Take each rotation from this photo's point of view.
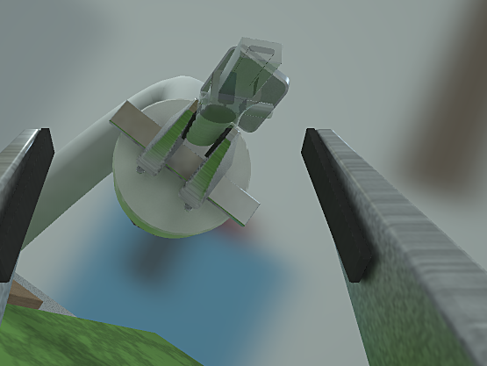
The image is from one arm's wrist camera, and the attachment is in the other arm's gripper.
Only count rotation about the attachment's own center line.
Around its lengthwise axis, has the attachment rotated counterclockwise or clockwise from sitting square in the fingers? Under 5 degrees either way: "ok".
counterclockwise
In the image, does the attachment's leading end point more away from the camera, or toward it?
toward
